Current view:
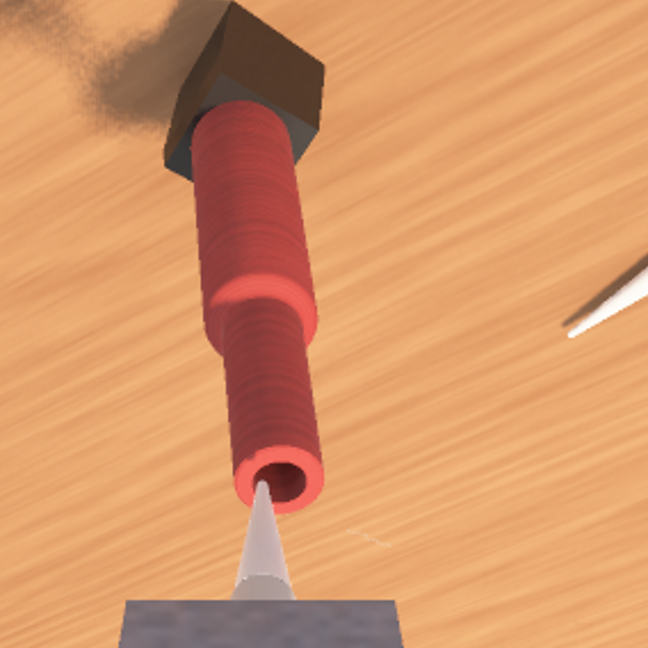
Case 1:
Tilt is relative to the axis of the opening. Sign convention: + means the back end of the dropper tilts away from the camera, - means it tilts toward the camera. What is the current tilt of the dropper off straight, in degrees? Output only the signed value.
-20

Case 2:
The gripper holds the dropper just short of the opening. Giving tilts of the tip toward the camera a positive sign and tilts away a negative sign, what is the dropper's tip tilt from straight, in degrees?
-20°

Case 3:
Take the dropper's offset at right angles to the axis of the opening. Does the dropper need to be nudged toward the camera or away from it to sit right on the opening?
Away from it

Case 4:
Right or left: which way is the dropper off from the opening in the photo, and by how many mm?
Left, 3 mm

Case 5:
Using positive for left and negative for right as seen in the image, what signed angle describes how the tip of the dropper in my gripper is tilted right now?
-2°

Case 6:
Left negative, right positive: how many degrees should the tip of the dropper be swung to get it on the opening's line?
-2°

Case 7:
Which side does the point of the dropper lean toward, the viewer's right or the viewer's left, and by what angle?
The viewer's right, 2°
